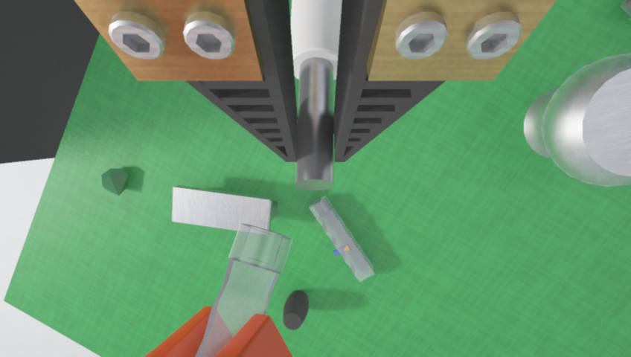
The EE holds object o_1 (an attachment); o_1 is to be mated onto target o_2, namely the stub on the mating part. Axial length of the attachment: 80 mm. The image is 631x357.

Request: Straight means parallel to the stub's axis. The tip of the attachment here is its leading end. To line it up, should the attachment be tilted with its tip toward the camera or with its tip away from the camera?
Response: Tilt it 2.5° with its tip away from the camera.
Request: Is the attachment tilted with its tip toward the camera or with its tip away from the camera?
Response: It's tilted 2.5° with its tip toward the camera.
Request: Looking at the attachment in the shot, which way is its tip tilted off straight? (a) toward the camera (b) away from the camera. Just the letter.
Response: a
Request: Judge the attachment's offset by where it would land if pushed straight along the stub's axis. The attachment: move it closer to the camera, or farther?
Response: Closer
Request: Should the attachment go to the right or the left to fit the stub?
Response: It should go to the right.
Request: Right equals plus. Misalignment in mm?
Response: -14.3 mm
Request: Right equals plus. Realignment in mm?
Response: 14.3 mm
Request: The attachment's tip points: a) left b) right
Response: b
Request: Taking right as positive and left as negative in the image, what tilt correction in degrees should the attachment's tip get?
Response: -15.5°
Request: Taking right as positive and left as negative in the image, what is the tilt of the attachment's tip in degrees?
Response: 15.5°
